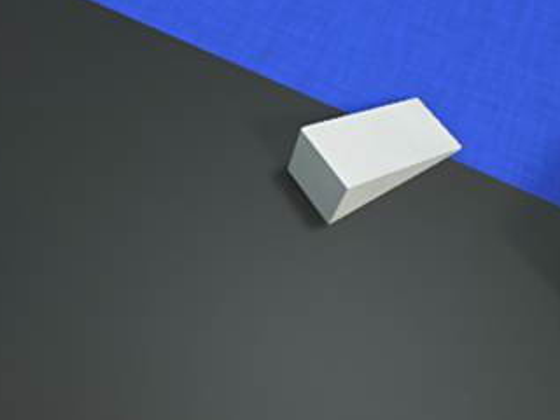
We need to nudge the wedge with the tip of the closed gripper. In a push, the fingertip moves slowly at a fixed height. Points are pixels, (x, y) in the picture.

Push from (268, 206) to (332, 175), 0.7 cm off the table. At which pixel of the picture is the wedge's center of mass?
(363, 156)

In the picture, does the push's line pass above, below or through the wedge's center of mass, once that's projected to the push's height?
Through it

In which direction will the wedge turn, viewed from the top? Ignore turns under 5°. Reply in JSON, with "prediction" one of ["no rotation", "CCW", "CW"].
{"prediction": "no rotation"}
